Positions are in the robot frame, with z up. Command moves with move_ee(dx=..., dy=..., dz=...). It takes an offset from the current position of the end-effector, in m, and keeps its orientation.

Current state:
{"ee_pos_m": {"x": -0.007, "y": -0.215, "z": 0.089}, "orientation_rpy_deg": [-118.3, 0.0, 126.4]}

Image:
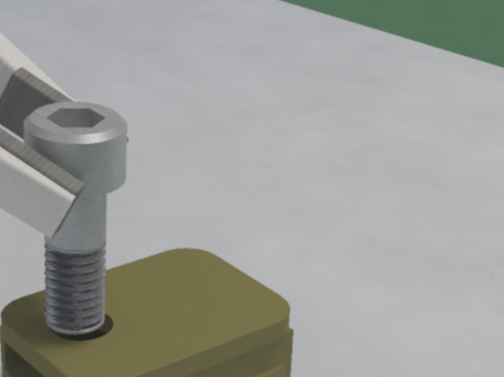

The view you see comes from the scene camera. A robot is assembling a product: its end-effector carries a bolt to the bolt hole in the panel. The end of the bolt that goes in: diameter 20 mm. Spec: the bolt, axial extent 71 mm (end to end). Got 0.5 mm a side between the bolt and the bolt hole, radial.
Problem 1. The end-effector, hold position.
move_ee(dx=0.000, dy=0.000, dz=0.000)
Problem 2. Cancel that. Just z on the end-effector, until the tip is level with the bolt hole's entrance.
move_ee(dx=0.000, dy=0.000, dz=-0.004)
